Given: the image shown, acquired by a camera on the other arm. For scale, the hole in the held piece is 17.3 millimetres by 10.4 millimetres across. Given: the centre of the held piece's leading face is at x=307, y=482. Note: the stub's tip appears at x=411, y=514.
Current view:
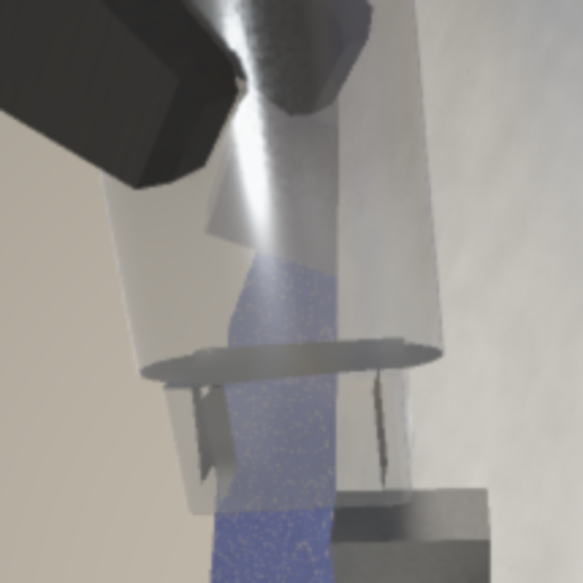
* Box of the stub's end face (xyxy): [329, 487, 491, 543]
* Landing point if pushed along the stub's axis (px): x=309, y=496
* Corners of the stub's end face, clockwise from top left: x=336, y=491, x=487, y=487, x=491, y=538, x=329, y=543
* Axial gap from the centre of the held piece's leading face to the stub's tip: 1.9 mm
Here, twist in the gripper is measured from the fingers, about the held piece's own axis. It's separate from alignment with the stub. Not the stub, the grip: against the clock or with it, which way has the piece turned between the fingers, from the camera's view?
against
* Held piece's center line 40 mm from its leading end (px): x=251, y=66
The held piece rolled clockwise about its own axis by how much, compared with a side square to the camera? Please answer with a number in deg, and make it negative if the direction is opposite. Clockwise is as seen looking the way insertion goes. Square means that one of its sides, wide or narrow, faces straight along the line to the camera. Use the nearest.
9
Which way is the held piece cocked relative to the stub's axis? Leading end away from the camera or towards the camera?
Towards
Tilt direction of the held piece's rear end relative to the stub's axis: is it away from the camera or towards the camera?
Away
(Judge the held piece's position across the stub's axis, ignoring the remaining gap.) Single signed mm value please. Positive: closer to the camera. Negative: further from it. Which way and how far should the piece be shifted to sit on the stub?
5.3
